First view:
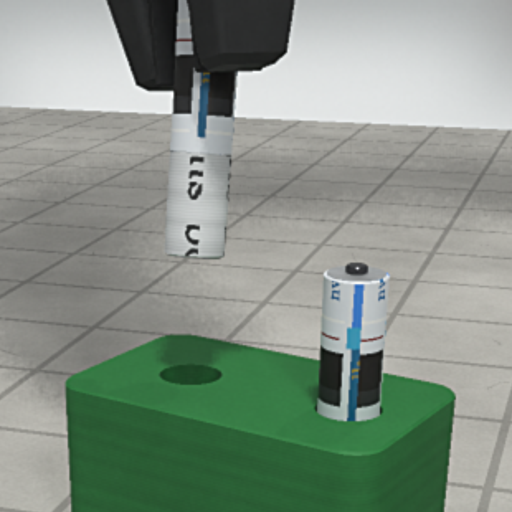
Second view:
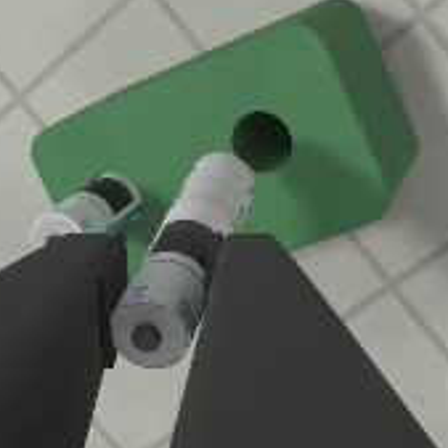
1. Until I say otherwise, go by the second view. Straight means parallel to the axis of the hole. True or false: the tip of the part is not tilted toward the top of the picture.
False
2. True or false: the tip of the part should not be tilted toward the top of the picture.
True
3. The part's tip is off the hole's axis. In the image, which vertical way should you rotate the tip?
Down
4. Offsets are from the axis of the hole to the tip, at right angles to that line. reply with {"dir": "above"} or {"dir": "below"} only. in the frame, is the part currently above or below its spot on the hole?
{"dir": "below"}
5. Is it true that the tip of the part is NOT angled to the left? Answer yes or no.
no
